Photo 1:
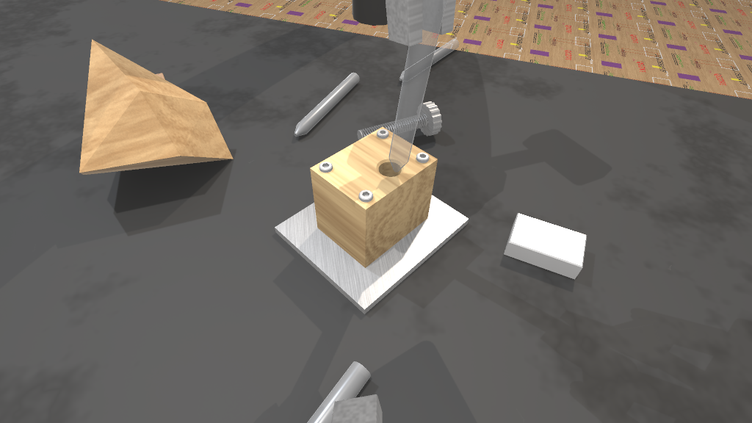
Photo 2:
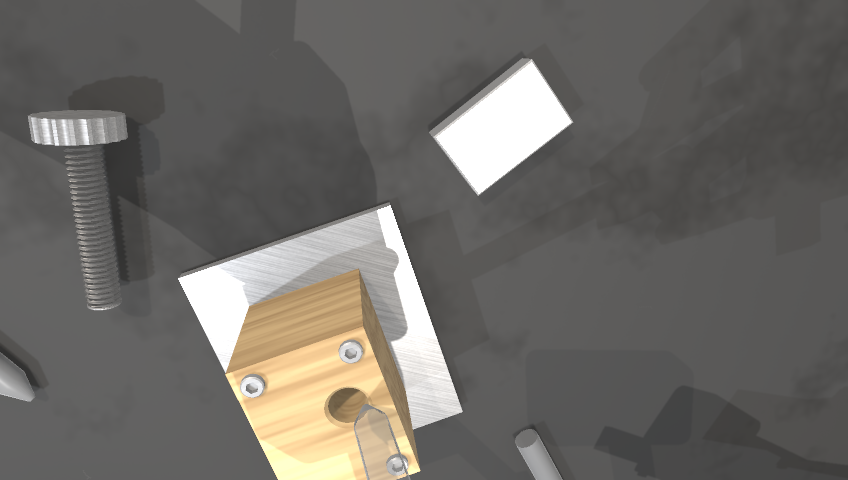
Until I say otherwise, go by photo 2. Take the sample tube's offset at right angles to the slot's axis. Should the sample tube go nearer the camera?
No

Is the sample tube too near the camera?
Yes

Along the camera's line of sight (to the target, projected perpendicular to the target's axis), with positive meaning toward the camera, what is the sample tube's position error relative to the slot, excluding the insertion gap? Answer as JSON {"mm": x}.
{"mm": 0.6}

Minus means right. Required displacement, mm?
4.8 mm

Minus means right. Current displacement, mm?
-4.8 mm

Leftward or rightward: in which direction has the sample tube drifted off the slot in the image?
Rightward

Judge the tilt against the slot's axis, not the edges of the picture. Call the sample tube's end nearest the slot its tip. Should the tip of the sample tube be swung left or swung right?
It should be swung right.

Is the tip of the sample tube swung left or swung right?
It's swung left.
